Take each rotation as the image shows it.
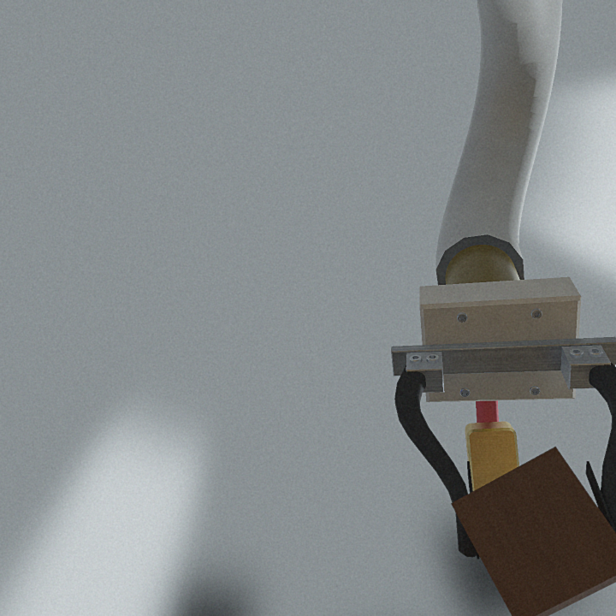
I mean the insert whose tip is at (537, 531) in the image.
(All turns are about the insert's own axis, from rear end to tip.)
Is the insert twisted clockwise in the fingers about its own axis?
no
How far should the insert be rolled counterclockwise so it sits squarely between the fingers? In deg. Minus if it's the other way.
-26
